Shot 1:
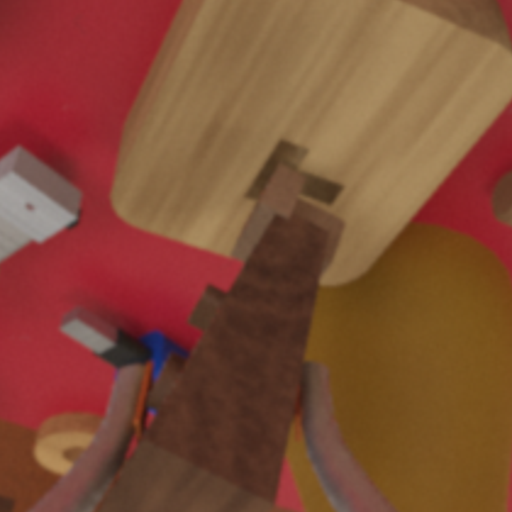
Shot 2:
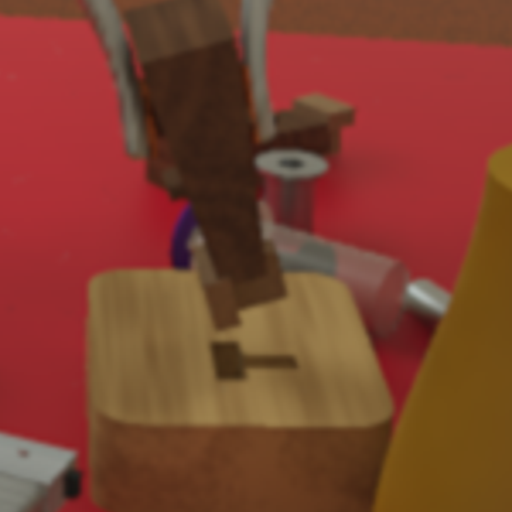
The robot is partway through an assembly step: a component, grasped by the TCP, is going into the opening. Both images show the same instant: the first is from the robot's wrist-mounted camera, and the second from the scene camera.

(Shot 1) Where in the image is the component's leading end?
x=302, y=209

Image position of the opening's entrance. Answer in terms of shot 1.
x=300, y=182

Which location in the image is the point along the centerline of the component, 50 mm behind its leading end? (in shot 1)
x=238, y=364

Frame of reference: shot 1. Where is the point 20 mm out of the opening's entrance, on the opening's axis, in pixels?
x=302, y=237

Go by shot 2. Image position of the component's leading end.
x=248, y=302

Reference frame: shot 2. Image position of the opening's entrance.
x=254, y=361

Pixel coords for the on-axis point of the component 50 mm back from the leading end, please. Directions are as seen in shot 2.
x=207, y=142

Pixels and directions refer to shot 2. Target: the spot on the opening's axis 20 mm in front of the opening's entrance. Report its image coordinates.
x=258, y=293

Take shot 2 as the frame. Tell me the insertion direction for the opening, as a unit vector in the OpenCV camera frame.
[-0.04, 0.97, 0.22]

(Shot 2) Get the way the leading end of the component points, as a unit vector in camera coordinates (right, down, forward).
[0.24, 0.92, 0.32]

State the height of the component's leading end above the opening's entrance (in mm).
15 mm

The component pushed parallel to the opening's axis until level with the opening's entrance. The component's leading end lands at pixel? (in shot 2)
x=245, y=353

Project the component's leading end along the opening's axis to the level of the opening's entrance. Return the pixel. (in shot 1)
x=301, y=168

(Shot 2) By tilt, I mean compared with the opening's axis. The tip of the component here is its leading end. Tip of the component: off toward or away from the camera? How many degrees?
Away, 8°

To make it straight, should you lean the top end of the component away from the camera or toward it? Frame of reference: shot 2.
away

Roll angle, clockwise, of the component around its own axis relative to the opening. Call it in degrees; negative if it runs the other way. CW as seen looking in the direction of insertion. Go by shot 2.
-4

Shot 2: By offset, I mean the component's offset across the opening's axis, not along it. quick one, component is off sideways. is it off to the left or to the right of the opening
to the left

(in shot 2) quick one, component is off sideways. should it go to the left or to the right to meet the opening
to the right

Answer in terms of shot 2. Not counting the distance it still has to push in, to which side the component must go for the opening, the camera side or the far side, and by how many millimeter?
To the camera side, 4 mm.

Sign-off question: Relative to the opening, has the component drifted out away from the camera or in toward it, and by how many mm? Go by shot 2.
Out away from the camera, 4 mm

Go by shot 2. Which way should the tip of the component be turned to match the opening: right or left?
Left

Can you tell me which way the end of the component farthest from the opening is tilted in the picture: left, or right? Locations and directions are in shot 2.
Left
